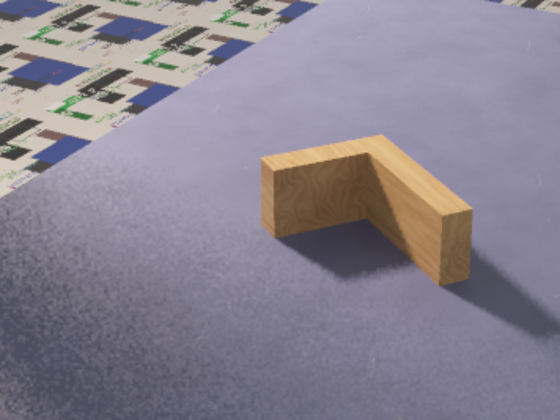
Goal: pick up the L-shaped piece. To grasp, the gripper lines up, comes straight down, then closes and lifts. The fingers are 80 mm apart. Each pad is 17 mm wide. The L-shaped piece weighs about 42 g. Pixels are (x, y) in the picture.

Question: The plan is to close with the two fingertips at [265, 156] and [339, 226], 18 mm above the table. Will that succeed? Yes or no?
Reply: Yes
